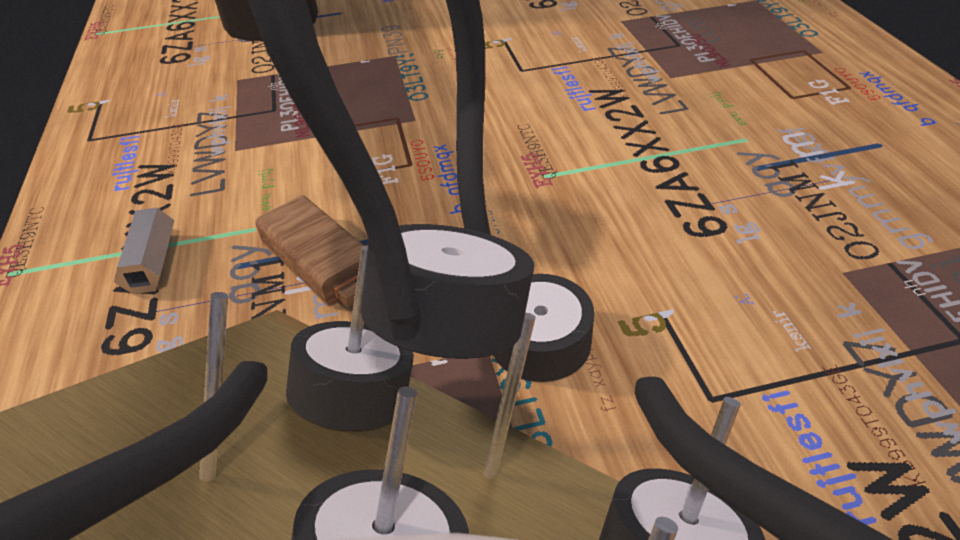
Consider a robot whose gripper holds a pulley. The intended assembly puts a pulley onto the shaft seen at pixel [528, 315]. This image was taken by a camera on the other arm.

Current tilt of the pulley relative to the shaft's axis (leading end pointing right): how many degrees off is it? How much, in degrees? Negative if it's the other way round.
2

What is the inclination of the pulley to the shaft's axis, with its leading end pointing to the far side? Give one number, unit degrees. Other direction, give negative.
-1

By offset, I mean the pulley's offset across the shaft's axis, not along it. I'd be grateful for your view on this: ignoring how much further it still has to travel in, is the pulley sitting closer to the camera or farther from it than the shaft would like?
closer
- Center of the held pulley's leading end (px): [441, 320]
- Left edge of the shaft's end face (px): [521, 314]
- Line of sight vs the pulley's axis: 65 degrees
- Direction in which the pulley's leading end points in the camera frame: [-0.16, 0.92, 0.35]
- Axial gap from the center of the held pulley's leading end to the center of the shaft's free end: 3.6 mm
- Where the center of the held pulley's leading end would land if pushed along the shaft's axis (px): [439, 332]
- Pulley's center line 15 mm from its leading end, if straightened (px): [451, 271]
